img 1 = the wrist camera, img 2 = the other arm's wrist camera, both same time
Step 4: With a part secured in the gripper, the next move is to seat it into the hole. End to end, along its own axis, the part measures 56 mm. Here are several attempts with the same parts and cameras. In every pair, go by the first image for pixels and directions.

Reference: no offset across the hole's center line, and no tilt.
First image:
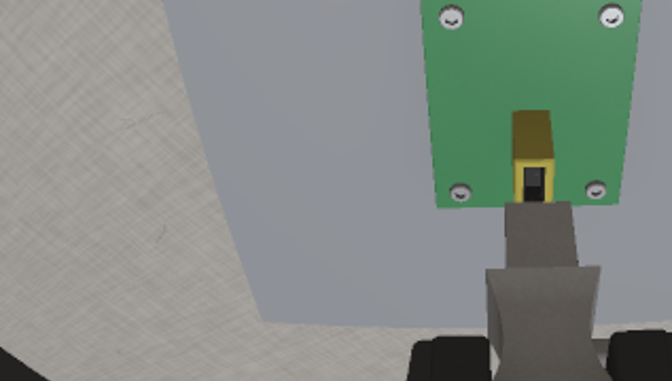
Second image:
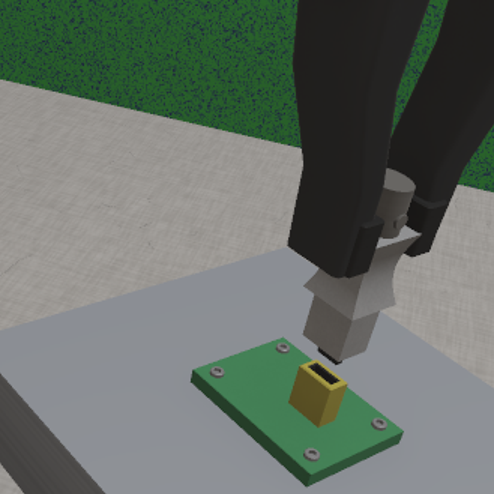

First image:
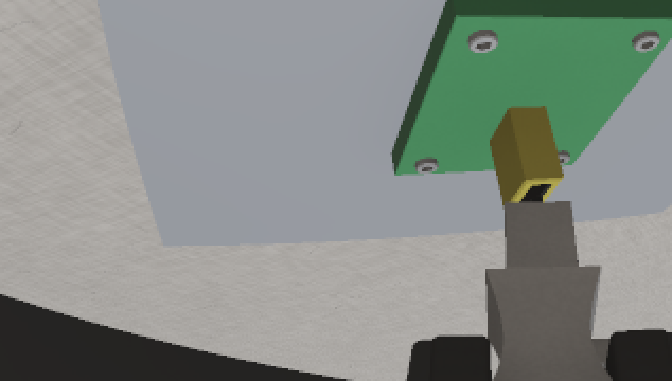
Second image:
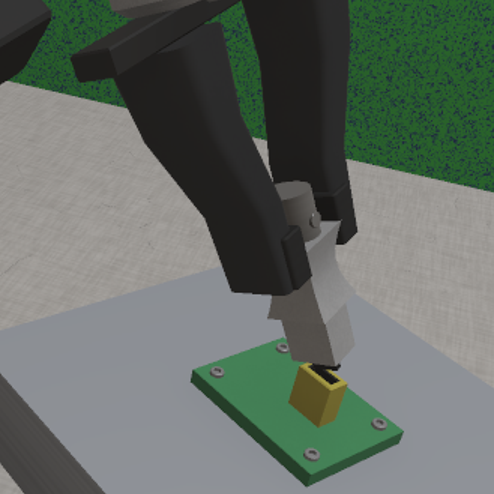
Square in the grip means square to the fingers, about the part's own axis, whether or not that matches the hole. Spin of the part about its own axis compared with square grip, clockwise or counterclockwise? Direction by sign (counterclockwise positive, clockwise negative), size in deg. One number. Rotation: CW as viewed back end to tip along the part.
0
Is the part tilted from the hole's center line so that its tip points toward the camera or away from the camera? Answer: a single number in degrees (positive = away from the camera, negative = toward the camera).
25
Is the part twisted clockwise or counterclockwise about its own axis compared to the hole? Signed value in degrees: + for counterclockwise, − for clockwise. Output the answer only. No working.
14
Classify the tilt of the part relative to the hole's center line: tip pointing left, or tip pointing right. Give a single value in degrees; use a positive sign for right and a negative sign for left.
7
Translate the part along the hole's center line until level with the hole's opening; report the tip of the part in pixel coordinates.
x=532, y=197

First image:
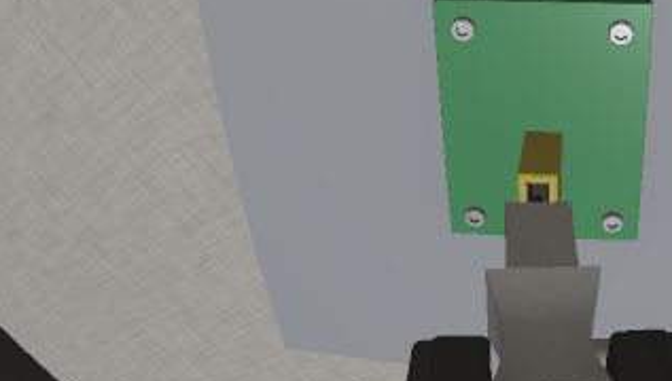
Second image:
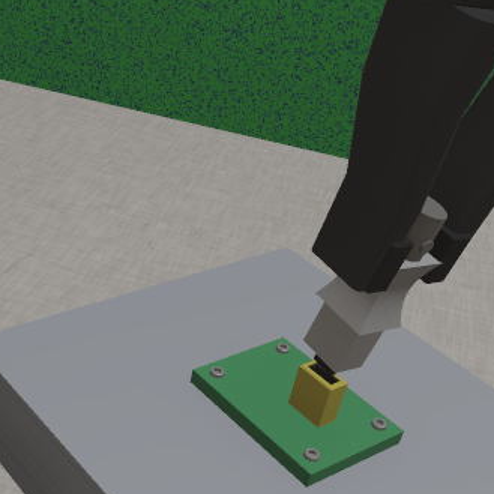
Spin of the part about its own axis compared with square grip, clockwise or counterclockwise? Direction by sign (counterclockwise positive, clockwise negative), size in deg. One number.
0
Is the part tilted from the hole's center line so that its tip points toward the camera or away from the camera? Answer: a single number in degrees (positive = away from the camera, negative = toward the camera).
-7
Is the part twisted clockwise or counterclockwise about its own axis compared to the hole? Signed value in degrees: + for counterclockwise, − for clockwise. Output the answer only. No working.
-2
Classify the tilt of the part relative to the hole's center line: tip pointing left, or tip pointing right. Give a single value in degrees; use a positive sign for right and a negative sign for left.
-8
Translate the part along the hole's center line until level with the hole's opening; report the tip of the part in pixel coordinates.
x=536, y=202
